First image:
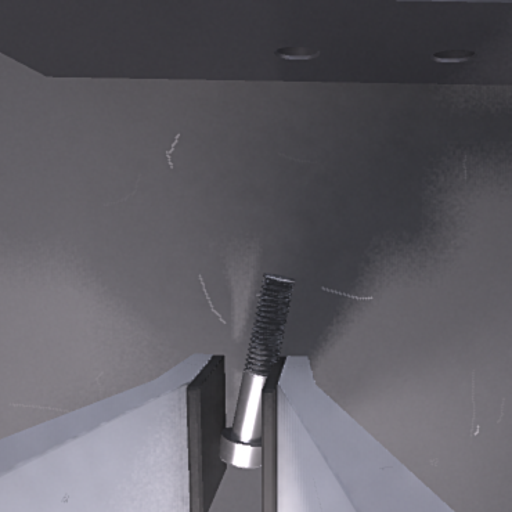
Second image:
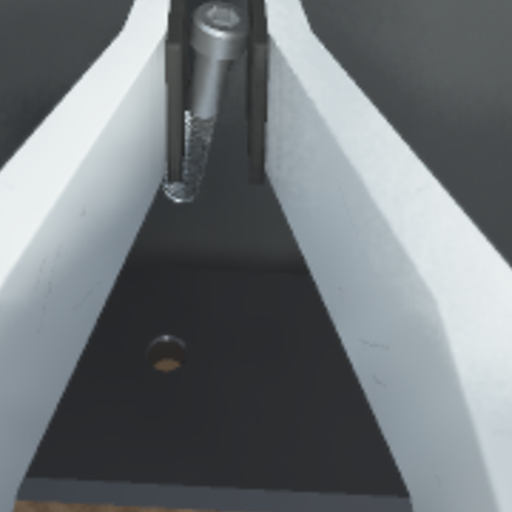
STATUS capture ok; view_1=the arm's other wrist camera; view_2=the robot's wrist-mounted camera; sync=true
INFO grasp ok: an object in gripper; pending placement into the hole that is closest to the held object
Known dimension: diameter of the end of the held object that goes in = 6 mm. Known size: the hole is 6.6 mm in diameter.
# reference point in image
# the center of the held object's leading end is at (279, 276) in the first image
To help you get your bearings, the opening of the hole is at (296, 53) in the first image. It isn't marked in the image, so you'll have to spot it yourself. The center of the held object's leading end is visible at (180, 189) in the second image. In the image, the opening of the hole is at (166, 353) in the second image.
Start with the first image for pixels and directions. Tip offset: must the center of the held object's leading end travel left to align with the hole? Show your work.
Tip at (279, 276), hole at (296, 53)
Gap along the axis ≈ 35.9 mm
Pushed straight in, it lands at (280, 55)
Its miss has a component of 16.5 px left
Scale that way ≈ 6.21 px/mm
Offset = 16.5 / 6.21 = 2.7 mm
Final answer: No
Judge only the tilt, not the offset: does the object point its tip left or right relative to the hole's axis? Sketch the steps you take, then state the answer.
Tip at (279, 276)
30 mm back along its center line: (246, 436)
If it were straight, that would be at (279, 437)
The difference has a component of 32.5 px left
At about 5.43 px/mm, that's 32.5 / 5.43 = 6.0 mm
Its tail end leans asin(6.0 / 30) = 12° that way, so its tip points right
Final answer: Right
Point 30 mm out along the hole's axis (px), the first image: (295, 242)
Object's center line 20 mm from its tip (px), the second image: (204, 93)
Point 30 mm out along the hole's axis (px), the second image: (163, 222)
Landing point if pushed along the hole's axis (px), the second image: (182, 348)
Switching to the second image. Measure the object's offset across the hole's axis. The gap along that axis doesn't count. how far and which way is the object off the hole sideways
2.8 mm right
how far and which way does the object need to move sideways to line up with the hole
2.8 mm left
